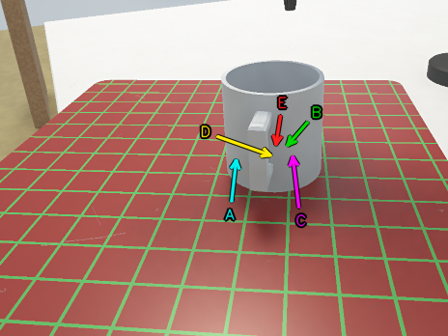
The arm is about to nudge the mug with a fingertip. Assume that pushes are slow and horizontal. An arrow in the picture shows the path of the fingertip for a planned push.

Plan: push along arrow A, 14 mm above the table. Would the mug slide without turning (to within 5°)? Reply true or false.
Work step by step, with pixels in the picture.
The push goes from [231, 201] to [236, 160].
In the picture, it goes mostly up.
The center of mass is at [272, 132]. Projected to the push's height, it's at [272, 154].
The push's line passes left of the center of mass.
Pushing up, left of the center of mass, turns it clockwise.
Answer: false
